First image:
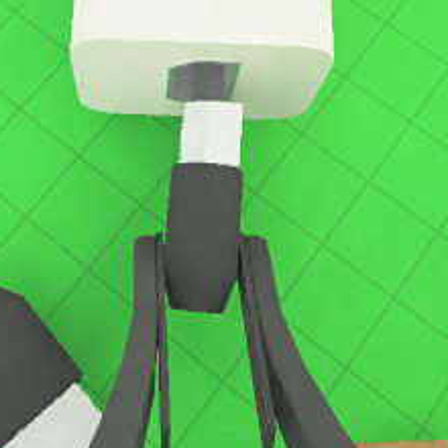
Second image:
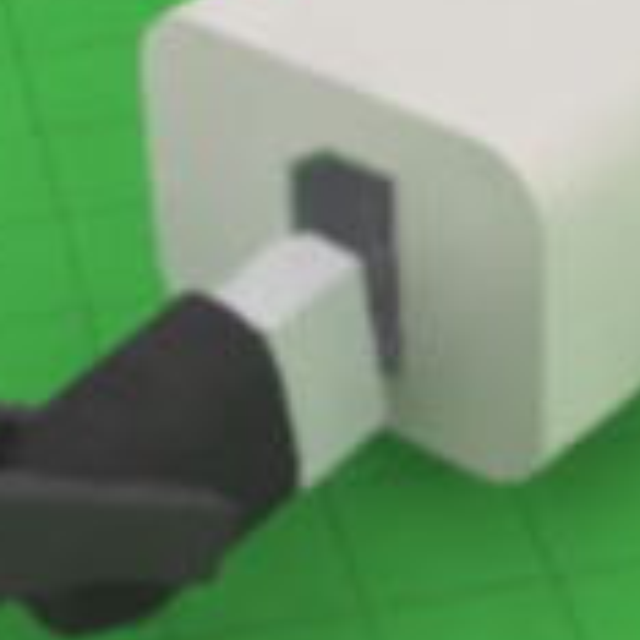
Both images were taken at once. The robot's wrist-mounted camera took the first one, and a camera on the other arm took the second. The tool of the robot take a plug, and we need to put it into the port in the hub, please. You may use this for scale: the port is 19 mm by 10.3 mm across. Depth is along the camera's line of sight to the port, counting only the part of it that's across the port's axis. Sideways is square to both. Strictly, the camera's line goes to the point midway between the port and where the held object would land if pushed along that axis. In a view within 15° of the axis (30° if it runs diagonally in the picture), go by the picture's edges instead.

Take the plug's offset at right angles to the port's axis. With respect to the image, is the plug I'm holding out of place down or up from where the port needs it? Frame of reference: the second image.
down
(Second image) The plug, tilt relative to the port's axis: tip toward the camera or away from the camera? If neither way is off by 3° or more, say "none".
Toward
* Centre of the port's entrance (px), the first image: (200, 84)
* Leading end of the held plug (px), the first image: (210, 111)
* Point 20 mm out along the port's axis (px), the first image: (199, 193)
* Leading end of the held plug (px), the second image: (333, 316)
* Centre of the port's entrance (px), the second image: (343, 255)
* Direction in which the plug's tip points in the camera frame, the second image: [0.71, -0.56, 0.42]
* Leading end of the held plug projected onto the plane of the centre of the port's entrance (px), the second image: (363, 295)
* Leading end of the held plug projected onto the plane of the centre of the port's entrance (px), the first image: (210, 92)
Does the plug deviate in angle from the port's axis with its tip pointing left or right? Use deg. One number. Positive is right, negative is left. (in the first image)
3.5
